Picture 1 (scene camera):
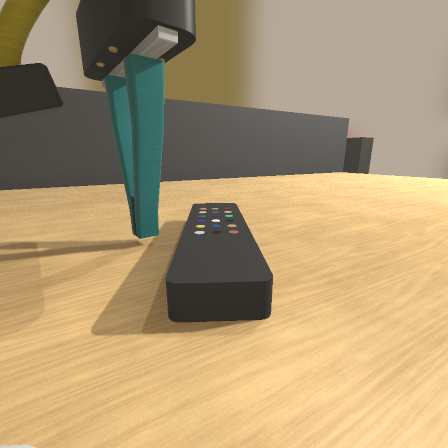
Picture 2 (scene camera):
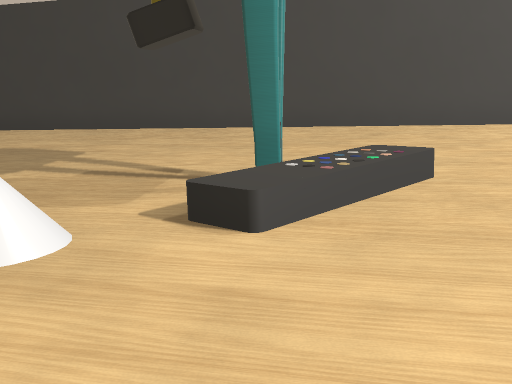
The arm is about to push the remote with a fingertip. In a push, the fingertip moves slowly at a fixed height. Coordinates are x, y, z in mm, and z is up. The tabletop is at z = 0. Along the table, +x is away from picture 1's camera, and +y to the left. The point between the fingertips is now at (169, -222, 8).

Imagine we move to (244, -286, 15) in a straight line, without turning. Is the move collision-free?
No.
